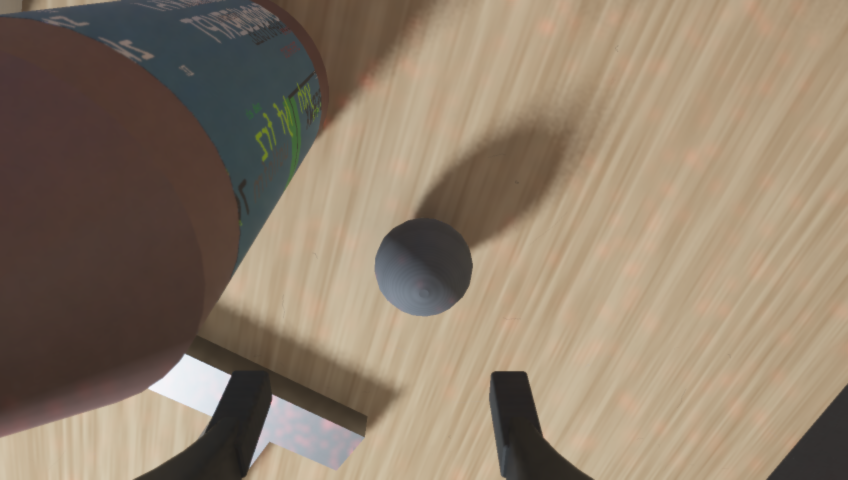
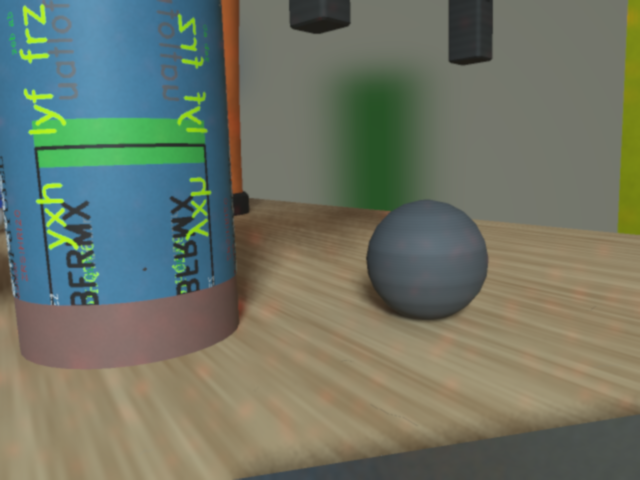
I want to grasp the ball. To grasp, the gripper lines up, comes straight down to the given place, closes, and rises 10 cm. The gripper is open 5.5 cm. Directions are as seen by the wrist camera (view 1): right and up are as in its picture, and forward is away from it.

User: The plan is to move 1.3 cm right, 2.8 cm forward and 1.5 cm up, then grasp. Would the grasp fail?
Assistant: Yes

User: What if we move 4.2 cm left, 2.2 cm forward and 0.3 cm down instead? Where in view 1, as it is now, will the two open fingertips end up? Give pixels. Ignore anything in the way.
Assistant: (149, 376) and (338, 376)

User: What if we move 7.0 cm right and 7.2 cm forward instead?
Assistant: (506, 334) and (647, 334)

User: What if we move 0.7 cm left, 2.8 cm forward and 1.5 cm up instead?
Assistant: (275, 312) and (455, 312)

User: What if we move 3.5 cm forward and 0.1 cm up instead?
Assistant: (302, 352) and (476, 353)

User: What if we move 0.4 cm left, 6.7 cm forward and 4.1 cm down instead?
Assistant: (311, 445) and (457, 445)

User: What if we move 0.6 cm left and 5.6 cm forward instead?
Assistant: (299, 342) and (453, 342)

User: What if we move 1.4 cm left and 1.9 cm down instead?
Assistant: (217, 462) and (435, 462)
